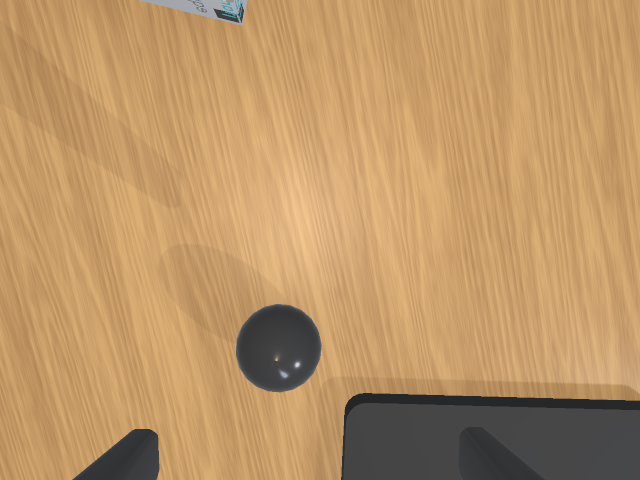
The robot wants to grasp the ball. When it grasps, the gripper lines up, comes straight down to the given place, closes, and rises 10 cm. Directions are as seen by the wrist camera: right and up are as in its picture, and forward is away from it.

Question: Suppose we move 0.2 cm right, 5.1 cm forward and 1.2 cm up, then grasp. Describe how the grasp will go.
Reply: It's held firmly, and lifts cleanly.

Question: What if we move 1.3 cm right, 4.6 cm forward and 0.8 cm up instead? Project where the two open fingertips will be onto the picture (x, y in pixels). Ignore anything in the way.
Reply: (245, 363) and (451, 363)

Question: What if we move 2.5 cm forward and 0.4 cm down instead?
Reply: (190, 424) and (432, 422)

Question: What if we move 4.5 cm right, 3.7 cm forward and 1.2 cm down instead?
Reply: (332, 430) and (551, 429)
